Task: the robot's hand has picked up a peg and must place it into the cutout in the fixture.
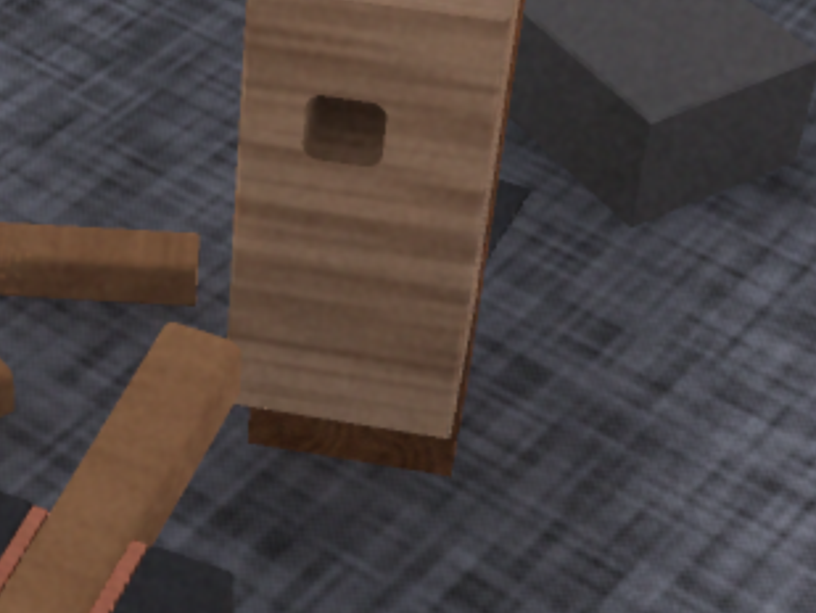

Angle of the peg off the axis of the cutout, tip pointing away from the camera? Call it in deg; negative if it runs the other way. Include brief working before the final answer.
If it were straight, the peg would be seen about 44° from end-on
It's seen about 51° from end-on
Its rear end leans 51 - 44 = 7° away from the camera, so its tip points toward the camera
Answer: -7

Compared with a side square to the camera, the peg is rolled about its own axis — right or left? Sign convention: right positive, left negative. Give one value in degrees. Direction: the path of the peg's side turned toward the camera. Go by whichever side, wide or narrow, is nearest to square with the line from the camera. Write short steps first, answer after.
Across its tip, its midline runs from [163, 347] to [241, 373]
Square to the camera, that would run from [165, 338] to [238, 382]
So it's rolled about 20° left
Answer: -20

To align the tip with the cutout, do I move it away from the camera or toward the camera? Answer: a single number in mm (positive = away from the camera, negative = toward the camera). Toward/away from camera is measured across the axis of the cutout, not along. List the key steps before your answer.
Tip at [201, 360], cutout at [344, 131]
Gap along the axis ≈ 45.2 mm
Pushed straight in, it lands at [271, 122]
Its miss has a component of 10.5 px away from the camera
Scale that way ≈ 6.22 px/mm
Offset = 10.5 / 6.22 = 1.7 mm
Answer: -1.7

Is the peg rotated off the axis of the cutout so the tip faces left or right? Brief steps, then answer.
Tip at [201, 360]
30 mm back along its center line: [91, 546]
If it were straight, that would be at [147, 547]
The difference has a component of 54.6 px left
At about 9.27 px/mm, that's 54.6 / 9.27 = 5.9 mm
Its rear end leans asin(5.9 / 30) = 11° that way, so its tip points right
Answer: right
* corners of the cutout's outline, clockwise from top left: [306, 93], [388, 104], [381, 169], [301, 157]
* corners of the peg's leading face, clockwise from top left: [163, 318], [242, 343], [239, 401], [162, 376]
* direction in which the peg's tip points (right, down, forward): [0.42, -0.69, 0.59]
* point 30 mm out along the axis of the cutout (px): [304, 285]
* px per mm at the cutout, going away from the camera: 6.2
